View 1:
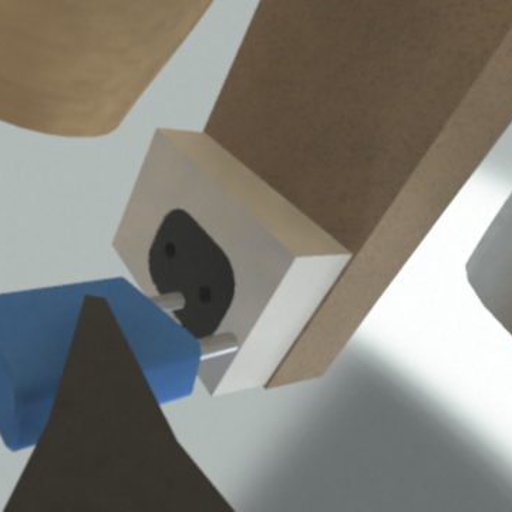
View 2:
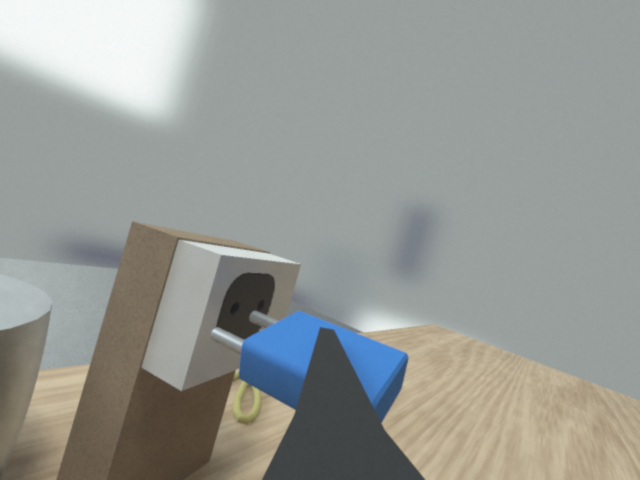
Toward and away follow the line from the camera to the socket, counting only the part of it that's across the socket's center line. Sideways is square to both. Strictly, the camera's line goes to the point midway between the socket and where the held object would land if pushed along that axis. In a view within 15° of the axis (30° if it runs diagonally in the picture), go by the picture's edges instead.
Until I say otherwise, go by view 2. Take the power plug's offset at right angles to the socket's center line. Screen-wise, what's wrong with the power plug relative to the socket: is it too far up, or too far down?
It's too far down on the screen.
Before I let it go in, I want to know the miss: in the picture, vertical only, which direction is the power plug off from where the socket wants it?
Down
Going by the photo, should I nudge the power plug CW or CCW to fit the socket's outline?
Nudge it 15° CW.
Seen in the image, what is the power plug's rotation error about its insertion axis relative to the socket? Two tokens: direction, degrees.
anticlockwise 15
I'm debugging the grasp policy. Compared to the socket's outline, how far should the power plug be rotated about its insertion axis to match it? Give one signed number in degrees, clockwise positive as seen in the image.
15°
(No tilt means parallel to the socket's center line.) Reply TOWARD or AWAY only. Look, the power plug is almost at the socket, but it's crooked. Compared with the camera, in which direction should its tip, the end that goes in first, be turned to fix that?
TOWARD
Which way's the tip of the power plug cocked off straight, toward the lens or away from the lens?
Away
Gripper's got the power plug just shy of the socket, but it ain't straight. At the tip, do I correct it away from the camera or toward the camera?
Toward
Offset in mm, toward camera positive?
17.9 mm
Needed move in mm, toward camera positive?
-17.9 mm
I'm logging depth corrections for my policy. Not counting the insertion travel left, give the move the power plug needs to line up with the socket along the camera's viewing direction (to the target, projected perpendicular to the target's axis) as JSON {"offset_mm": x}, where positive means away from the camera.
{"offset_mm": 17.9}
